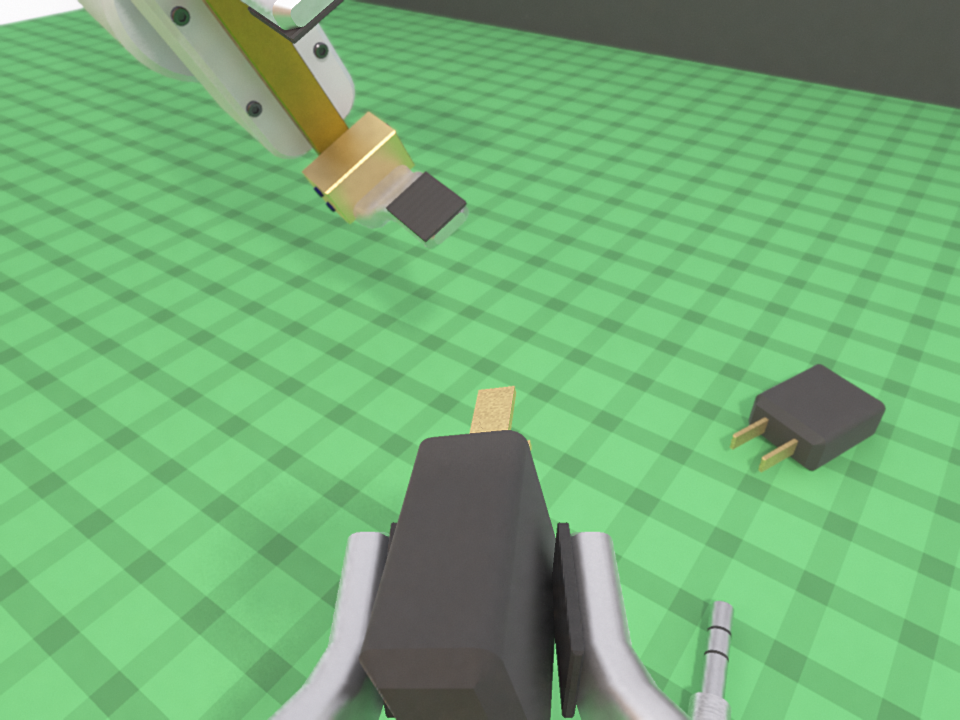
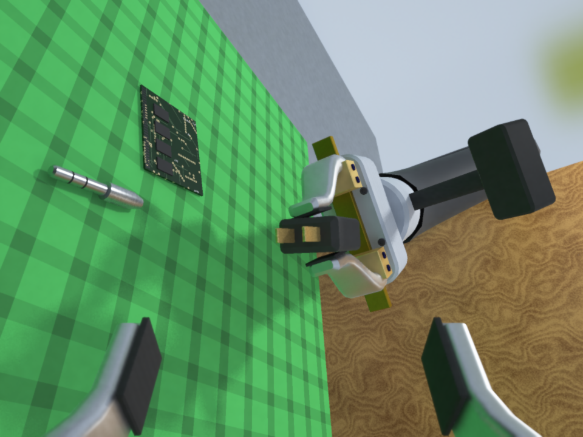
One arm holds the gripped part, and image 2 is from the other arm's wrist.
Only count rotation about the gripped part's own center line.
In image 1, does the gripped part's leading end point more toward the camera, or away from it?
Away
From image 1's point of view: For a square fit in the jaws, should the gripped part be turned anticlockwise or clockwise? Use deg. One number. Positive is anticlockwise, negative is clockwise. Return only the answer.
-14.4
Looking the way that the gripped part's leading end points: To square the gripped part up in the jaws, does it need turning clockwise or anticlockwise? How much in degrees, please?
Clockwise, 14.4°
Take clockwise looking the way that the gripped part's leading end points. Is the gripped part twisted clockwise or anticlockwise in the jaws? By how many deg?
Anticlockwise, 14.4°
